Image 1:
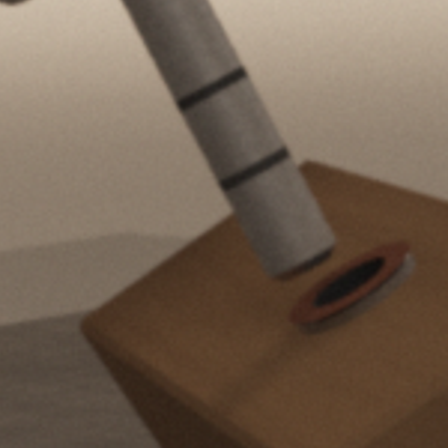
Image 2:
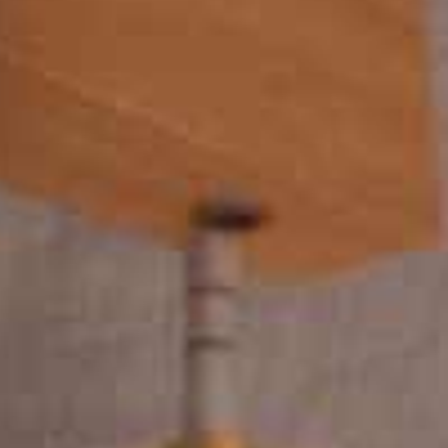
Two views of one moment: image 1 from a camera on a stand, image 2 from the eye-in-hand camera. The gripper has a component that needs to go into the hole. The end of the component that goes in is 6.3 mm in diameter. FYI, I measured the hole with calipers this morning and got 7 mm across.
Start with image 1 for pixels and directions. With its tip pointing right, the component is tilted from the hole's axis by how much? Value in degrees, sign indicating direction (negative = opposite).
-5
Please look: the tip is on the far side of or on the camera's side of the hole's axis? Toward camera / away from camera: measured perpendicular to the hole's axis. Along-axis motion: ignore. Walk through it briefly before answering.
Image 1: tip at [307, 269], hole at [349, 282]
Image 2: tip at [209, 237], hole at [232, 221]
Let g be the gap along the axis, d the offset away from image 1's camera, and s the offset to the right in image 1
s ≈ -2.2 mm
In image 1 it looks 2.8 mm out along the axis: 0.97 g + 0.26 d = 2.8
In image 2 it looks 2.0 mm out along the axis: 0.94 g - 0.3 d - 0.18 s = 2.0
Solving: g = 2.3 mm, d = 2.0 mm
Answer: Far side
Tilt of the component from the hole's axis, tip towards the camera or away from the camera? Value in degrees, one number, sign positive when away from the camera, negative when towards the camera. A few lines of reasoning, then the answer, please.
If it were straight, the component would be seen about 76° from end-on
It's seen about 85° from end-on
Its back end leans 85 - 76 = 9° away from the camera, so its tip points towards the camera
Answer: -9
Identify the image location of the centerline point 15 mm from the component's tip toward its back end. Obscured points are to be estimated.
[222, 110]
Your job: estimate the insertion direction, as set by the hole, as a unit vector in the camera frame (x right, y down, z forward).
[0.57, 0.79, 0.21]
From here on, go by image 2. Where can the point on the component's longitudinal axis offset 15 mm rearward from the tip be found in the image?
[210, 339]
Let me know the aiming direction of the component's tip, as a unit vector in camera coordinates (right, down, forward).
[0.02, -0.83, 0.55]
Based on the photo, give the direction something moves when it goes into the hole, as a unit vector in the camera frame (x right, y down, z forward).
[0.00, -0.92, 0.38]
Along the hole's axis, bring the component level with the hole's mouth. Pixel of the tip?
[209, 220]
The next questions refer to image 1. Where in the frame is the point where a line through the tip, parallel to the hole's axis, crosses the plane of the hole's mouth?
[322, 292]
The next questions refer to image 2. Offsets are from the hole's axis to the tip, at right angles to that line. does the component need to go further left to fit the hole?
no
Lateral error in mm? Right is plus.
-3.0 mm
